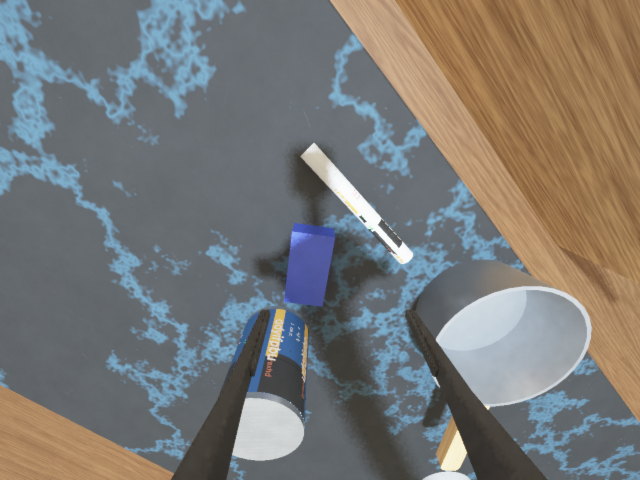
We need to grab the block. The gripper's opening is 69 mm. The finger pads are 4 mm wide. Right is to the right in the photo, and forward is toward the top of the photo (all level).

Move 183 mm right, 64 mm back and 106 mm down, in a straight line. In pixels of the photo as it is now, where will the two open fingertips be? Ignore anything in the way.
(481, 297) and (552, 297)

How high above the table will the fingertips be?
27 mm

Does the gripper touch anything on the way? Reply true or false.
true
